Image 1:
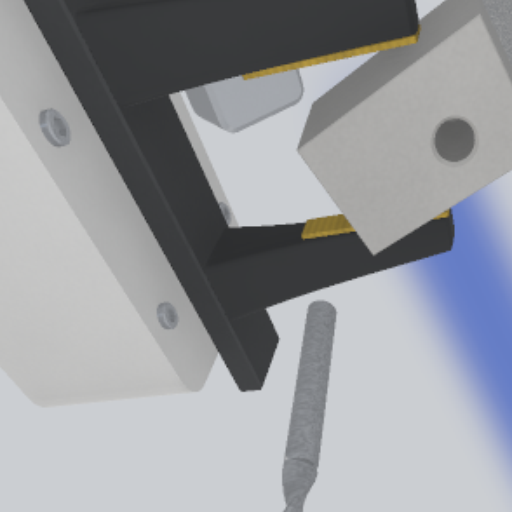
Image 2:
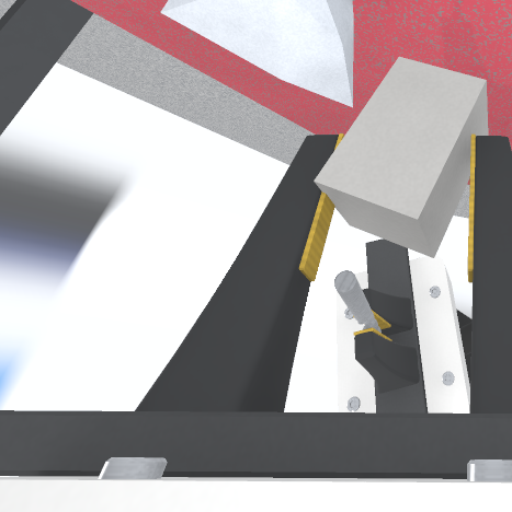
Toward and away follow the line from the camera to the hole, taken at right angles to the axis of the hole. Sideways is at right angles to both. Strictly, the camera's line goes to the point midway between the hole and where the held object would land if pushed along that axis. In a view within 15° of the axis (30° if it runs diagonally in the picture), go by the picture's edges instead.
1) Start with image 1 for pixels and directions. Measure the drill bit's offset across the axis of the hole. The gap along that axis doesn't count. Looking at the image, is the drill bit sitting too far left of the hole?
Yes
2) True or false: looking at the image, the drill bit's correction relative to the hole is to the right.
True
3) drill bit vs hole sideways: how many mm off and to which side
19.1 mm, left
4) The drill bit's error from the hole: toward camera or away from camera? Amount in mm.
Away from camera, 25.7 mm.
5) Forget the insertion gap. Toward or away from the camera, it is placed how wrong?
Too far away from the camera
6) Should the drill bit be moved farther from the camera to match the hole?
No
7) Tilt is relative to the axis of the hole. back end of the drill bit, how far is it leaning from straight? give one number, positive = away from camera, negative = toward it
+8°
